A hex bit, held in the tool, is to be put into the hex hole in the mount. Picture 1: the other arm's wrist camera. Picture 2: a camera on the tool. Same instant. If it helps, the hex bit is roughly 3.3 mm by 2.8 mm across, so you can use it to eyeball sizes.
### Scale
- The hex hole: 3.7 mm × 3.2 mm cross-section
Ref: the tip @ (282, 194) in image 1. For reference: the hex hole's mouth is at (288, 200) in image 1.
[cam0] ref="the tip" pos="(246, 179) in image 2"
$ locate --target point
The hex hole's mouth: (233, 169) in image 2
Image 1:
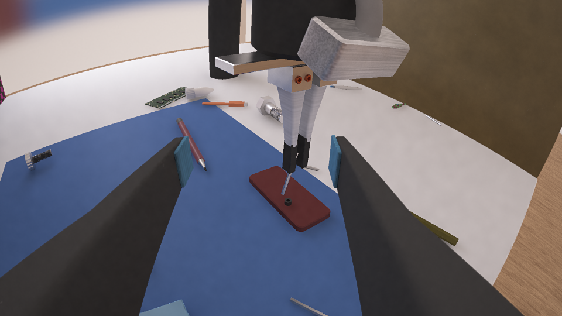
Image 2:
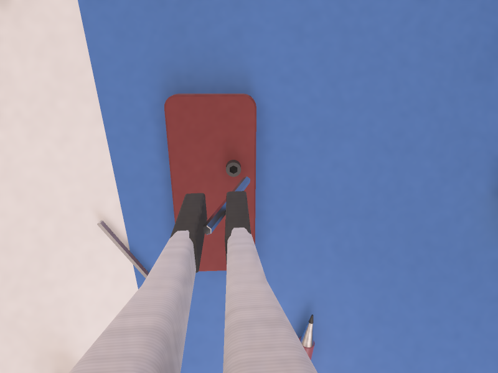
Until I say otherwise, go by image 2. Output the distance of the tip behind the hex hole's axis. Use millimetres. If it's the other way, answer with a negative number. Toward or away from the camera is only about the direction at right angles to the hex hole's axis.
2
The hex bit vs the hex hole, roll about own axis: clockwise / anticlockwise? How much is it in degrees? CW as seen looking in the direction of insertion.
Hard to tell from this view: somewhere between 17.0° clockwise and 15.0° anticlockwise. I'd look again from closer, or from another side.
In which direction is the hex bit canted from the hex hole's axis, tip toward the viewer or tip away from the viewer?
toward
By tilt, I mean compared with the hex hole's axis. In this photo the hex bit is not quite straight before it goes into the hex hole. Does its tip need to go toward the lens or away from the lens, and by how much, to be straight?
Away from the lens, 1.7°
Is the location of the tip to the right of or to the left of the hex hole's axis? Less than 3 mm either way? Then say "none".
right
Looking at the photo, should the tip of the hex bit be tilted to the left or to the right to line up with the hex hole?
To the left.
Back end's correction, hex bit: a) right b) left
a
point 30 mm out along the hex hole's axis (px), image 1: (290, 172)
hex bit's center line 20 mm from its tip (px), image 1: (289, 173)
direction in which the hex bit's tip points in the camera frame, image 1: [-0.29, 0.90, 0.31]
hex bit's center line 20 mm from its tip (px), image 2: (229, 201)
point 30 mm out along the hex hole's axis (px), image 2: (234, 198)
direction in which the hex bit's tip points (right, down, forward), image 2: [0.29, -0.39, 0.87]
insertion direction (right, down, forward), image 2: [-0.05, -0.36, 0.93]
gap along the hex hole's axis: 8 mm
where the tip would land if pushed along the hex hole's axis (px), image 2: (245, 173)
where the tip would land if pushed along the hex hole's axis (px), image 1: (282, 201)
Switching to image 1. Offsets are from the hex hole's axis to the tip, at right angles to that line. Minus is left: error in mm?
-5 mm
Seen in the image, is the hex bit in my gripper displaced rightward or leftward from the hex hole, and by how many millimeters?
Leftward, 5 mm
